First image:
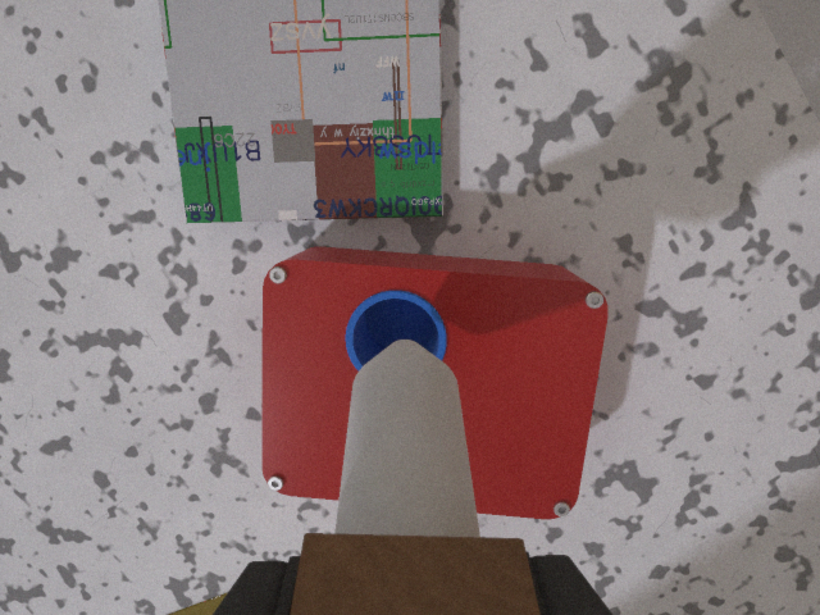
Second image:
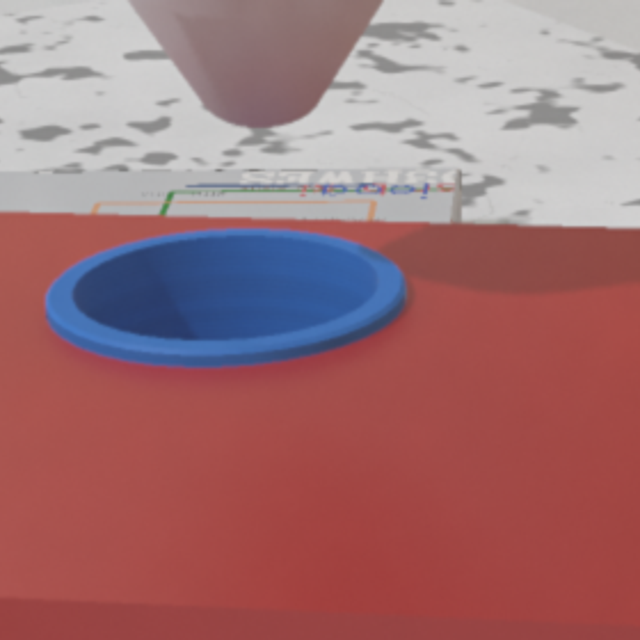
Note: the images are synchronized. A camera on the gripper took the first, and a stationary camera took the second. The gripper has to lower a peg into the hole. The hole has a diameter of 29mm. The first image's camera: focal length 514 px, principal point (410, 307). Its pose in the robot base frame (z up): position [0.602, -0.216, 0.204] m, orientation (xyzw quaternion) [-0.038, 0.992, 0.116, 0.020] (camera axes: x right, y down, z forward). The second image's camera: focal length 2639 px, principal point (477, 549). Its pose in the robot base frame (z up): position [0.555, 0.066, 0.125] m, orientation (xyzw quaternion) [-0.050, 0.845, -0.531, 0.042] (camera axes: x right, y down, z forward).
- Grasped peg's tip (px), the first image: (404, 354)
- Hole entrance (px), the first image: (395, 341)
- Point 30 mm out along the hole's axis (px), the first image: (387, 372)
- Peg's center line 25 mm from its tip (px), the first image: (405, 413)
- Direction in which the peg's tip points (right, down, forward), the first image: [-0.02, -0.53, 0.85]
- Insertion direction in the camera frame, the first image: [0.05, -0.23, 0.97]
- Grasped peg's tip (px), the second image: (261, 92)
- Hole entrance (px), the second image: (226, 285)
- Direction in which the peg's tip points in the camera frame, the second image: [-0.03, 0.71, 0.70]
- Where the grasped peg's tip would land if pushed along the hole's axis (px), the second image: (271, 280)
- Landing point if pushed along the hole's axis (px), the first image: (408, 337)
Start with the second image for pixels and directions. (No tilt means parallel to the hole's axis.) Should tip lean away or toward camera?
toward
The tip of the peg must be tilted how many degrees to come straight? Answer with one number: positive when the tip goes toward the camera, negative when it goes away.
+19°
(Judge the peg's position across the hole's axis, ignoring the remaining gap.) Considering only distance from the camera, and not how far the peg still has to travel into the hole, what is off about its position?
It is too far from the camera
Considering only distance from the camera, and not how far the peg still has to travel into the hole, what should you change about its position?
Move it closer to the camera
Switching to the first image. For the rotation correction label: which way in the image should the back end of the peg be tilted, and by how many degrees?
Left, 7°
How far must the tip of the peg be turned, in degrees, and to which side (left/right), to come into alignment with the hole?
7 degrees, right
